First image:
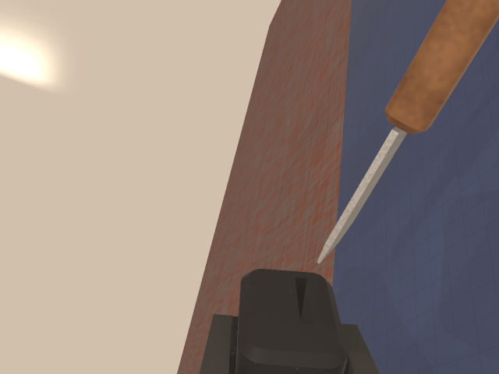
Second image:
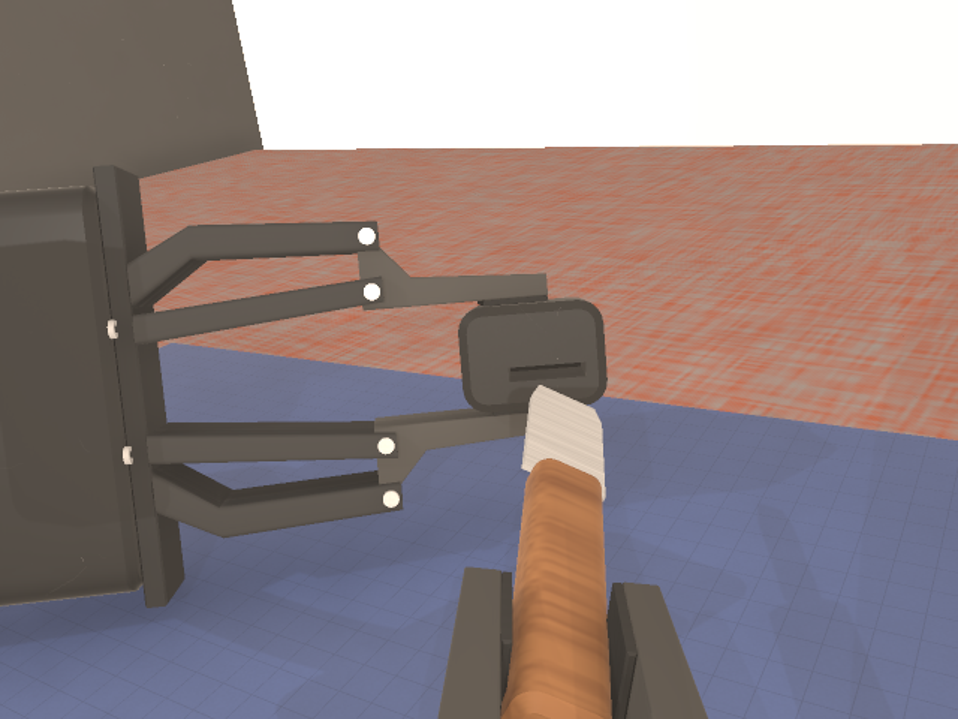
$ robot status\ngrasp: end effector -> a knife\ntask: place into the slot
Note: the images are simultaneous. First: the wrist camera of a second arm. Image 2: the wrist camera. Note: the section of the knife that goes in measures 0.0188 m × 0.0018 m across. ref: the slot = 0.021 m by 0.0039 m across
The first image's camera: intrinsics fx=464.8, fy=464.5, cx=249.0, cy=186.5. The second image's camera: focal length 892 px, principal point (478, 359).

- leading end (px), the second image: (566, 398)
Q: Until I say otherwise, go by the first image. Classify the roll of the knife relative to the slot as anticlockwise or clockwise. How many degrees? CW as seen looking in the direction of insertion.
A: 30 degrees clockwise
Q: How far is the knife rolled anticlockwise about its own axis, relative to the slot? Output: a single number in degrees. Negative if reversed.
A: -30
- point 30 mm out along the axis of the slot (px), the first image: (318, 209)
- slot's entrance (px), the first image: (304, 299)
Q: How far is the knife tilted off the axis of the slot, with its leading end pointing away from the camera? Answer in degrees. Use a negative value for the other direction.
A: +1
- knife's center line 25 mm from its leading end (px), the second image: (564, 443)
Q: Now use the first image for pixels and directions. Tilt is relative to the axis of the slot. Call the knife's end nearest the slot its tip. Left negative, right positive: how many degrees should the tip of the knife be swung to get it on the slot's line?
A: 17°
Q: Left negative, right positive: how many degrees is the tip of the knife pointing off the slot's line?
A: -17°
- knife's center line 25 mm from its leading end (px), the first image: (369, 182)
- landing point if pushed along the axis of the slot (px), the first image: (320, 291)
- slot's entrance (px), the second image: (547, 372)
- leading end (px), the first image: (327, 252)
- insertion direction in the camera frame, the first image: [-0.08, 0.90, 0.43]
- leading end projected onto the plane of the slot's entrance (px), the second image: (563, 390)
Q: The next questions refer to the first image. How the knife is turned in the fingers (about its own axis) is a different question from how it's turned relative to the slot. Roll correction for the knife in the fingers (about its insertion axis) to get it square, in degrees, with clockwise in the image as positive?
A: -18°
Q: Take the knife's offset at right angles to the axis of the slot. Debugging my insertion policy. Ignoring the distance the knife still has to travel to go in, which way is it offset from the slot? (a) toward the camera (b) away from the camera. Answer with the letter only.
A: b
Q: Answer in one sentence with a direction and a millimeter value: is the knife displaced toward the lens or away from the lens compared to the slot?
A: It is displaced 5.1 mm away from the lens.
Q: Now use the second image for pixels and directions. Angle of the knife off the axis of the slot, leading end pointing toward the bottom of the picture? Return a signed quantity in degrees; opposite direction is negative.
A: -17
